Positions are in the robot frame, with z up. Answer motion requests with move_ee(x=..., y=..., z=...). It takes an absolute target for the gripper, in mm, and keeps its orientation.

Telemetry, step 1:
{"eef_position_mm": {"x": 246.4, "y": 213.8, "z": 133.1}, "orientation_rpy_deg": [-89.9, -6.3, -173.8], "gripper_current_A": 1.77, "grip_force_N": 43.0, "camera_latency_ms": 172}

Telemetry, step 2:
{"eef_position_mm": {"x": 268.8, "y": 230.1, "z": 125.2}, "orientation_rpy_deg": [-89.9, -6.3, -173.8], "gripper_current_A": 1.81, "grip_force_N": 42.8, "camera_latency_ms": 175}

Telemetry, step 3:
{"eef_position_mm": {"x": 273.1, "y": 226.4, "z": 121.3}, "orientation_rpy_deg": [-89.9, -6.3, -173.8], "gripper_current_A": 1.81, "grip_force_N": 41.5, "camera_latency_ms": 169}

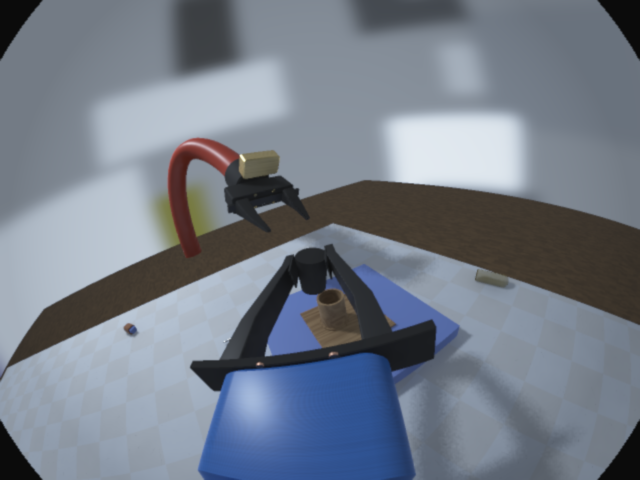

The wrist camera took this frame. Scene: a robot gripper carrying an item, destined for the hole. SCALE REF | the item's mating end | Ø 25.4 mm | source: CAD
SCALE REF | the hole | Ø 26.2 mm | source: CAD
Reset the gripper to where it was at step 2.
move_ee(x=268.8, y=230.1, z=125.2)
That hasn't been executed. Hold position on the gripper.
move_ee(x=273.1, y=226.4, z=121.3)
